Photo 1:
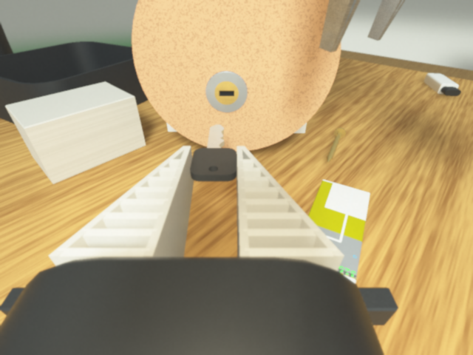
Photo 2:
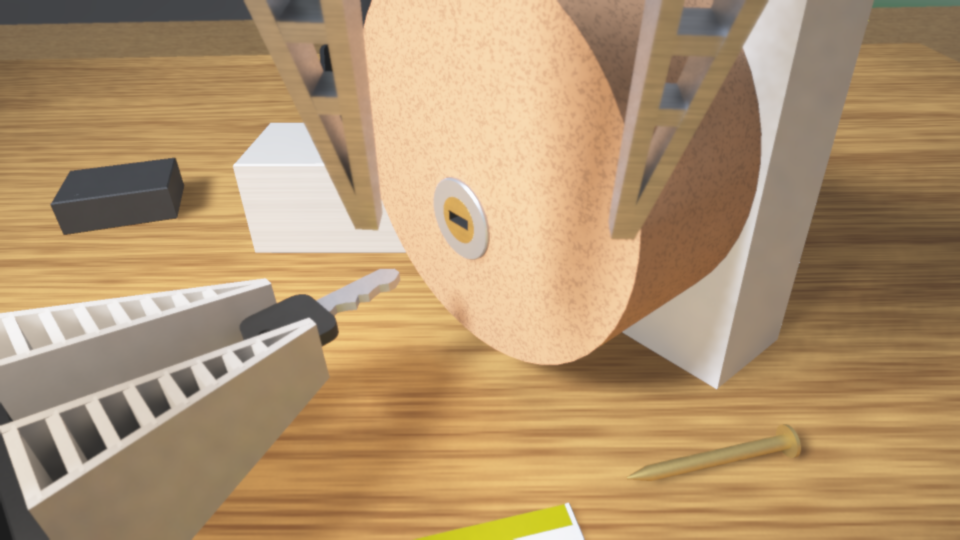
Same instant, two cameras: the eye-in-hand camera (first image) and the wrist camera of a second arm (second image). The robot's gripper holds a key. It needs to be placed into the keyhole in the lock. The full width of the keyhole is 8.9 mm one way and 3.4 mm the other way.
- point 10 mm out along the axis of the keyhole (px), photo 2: x=430, y=232
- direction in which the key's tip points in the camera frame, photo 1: [0.00, -0.62, 0.79]
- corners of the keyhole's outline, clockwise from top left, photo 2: x=448, y=209, x=467, y=220, x=468, y=231, x=449, y=219

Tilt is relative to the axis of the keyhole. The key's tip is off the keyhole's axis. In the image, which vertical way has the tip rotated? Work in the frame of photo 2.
Up

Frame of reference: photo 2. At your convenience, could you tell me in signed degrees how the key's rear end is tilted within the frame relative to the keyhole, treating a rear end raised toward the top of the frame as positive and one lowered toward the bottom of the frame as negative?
-2°
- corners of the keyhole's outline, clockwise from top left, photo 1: x=218, y=90, x=234, y=90, x=234, y=96, x=219, y=96
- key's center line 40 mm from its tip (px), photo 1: x=213, y=172
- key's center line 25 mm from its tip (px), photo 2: x=319, y=313
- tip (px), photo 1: x=217, y=126
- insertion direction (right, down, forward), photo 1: [0.02, -0.59, 0.81]
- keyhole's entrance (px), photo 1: x=226, y=93
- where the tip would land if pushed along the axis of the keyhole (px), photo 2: x=451, y=249
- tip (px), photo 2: x=397, y=274

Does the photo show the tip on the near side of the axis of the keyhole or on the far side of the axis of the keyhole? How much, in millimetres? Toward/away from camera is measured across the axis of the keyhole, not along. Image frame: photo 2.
far side, 10.3 mm

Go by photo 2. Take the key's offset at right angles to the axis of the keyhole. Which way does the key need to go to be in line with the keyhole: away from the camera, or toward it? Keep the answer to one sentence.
It needs to go toward the camera.
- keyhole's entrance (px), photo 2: x=458, y=220
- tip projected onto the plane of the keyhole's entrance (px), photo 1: x=220, y=112
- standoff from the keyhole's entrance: 19.6 mm

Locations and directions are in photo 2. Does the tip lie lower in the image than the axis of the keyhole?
yes

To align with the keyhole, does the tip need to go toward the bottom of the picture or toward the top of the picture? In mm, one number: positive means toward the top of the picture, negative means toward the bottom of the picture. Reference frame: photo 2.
7.2

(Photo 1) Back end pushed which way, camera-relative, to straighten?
Toward the camera.

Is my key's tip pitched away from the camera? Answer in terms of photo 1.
No.
